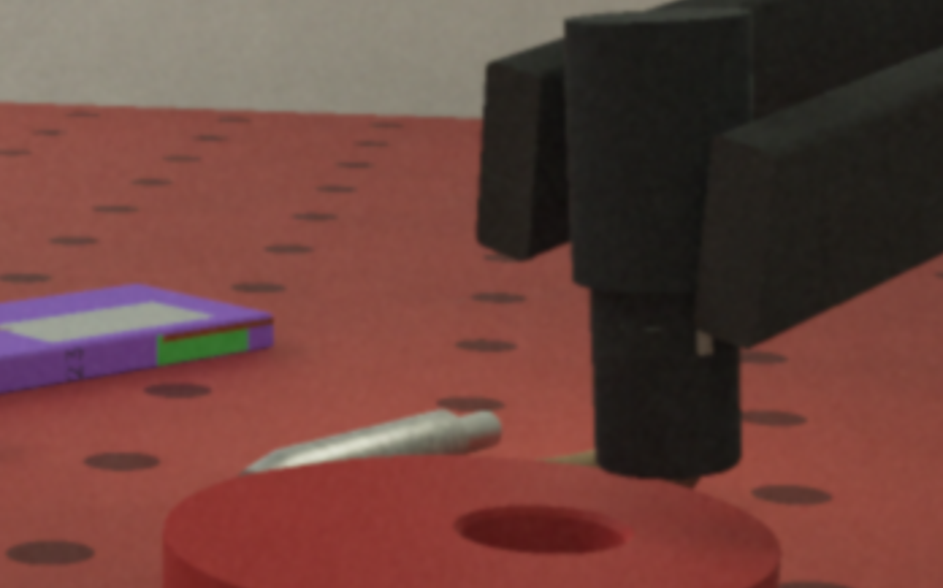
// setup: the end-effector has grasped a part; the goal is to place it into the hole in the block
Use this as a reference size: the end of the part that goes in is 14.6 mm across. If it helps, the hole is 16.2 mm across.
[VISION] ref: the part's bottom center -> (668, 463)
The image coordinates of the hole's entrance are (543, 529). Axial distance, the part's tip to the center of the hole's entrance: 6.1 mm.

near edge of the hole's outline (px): (540, 551)
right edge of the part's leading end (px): (738, 461)
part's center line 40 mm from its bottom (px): (657, 59)
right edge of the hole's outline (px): (625, 533)
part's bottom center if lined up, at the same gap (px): (545, 468)
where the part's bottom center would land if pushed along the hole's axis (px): (665, 522)
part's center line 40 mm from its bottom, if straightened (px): (689, 59)
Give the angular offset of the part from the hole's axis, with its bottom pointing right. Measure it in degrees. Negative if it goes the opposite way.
4
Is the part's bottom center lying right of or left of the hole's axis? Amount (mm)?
right, 12.0 mm
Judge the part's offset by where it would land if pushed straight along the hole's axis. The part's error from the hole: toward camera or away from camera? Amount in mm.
Away from camera, 4.7 mm.
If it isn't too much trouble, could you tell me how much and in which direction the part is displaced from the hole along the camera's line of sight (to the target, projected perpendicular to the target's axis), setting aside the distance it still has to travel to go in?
4.7 mm away from the camera
